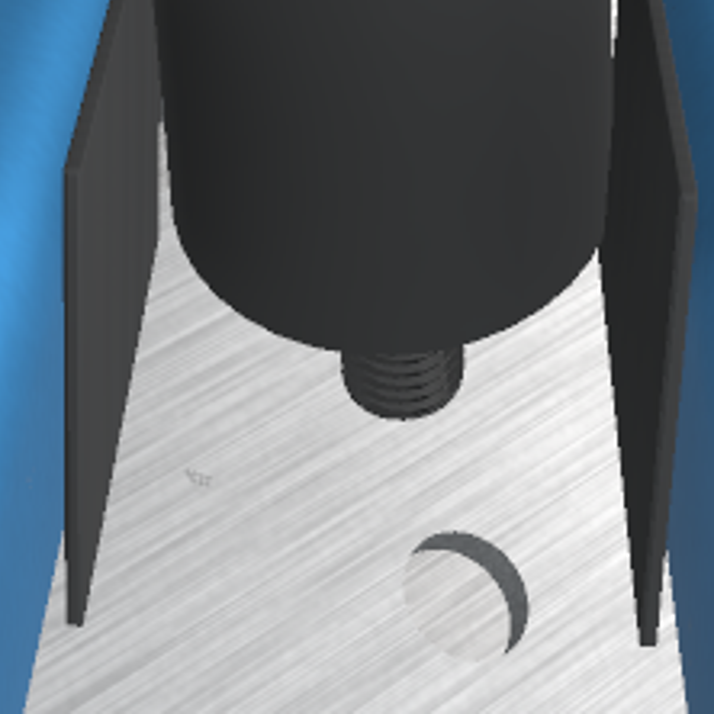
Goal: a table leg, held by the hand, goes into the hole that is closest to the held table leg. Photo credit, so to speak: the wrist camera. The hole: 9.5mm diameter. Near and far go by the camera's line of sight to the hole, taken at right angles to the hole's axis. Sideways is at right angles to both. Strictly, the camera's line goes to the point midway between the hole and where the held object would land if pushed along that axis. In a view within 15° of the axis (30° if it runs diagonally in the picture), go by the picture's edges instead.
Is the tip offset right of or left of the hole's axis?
left

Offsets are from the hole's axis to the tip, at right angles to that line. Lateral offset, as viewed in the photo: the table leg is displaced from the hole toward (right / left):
Left

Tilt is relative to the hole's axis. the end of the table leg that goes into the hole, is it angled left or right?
right

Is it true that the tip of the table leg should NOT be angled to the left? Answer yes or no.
no

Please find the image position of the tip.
[403, 374]

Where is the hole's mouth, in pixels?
[466, 595]

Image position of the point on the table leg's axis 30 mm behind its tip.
[385, 42]

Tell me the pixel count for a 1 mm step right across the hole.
14.6

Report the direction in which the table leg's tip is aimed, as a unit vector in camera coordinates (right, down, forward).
[0.02, 0.73, 0.68]

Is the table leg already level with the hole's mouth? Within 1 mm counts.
no

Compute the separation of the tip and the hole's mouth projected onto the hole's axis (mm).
18.6 mm

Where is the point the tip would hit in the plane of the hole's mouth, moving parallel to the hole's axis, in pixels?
[297, 498]
